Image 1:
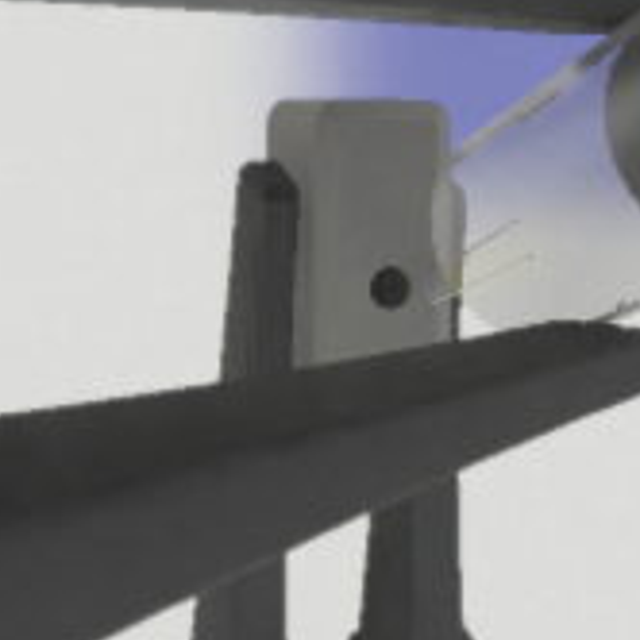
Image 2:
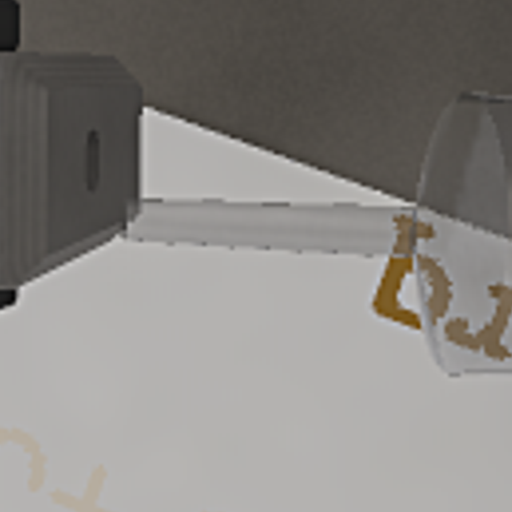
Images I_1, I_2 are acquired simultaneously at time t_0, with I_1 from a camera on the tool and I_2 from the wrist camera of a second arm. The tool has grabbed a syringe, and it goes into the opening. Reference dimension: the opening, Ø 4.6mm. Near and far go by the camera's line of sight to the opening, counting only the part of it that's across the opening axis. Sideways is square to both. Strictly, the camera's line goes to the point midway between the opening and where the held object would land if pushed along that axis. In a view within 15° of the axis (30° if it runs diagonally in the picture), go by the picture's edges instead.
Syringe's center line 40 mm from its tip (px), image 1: (620,184)
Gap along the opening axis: 2 mm
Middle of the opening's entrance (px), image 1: (390,288)
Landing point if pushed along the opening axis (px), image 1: (426,285)
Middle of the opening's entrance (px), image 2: (92,161)
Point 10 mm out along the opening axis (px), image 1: (422,300)
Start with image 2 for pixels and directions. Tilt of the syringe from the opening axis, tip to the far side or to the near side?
Near side
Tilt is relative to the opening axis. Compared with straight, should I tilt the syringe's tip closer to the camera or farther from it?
Farther from the camera.
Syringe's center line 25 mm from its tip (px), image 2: (463,234)
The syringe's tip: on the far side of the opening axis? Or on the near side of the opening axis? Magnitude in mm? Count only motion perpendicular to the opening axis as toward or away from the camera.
0 mm
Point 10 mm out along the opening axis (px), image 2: (234,164)
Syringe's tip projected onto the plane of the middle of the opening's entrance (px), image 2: (92,218)
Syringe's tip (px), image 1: (434,288)
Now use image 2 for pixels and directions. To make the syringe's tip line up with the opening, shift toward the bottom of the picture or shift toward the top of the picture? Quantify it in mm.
Up, 4 mm
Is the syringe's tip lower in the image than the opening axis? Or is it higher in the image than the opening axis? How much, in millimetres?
Lower, 4 mm
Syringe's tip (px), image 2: (124,219)
